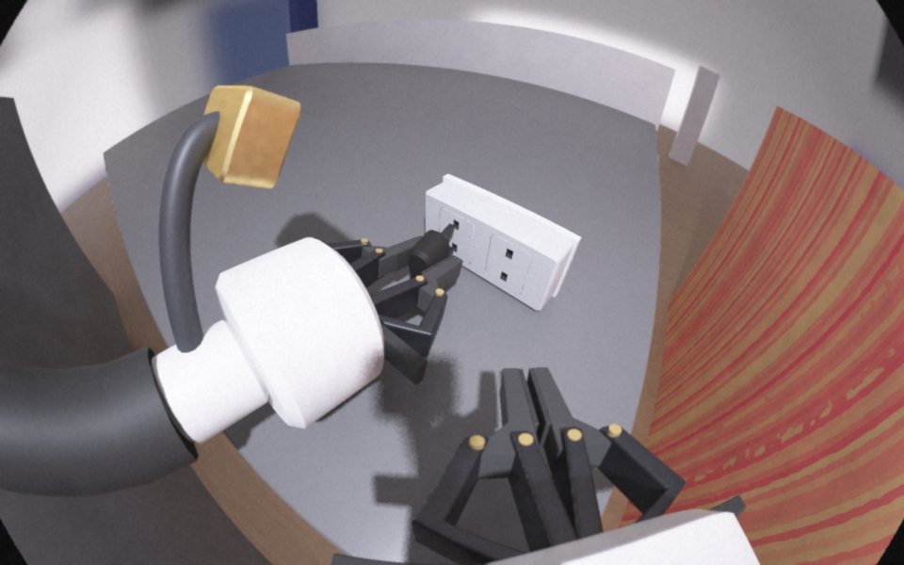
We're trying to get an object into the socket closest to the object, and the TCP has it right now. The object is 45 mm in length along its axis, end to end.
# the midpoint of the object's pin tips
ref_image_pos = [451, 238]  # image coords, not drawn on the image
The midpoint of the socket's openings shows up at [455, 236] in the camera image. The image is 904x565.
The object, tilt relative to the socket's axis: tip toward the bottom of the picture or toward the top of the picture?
up
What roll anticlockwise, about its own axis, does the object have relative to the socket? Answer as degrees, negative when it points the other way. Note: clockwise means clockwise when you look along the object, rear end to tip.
0
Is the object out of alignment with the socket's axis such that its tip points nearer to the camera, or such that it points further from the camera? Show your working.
If it were straight, the object would be seen about 52° from end-on
It's seen about 48° from end-on
Its rear end leans 52 - 48 = 4° nearer to the camera, so its tip points further from the camera
Answer: further
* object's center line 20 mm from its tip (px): [438, 254]
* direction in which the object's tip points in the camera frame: [0.49, -0.65, 0.58]
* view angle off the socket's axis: 51°
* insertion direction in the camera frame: [0.64, -0.54, 0.55]
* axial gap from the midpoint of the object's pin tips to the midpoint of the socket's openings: 3.1 mm
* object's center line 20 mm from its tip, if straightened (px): [433, 251]
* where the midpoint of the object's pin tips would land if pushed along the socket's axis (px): [454, 236]
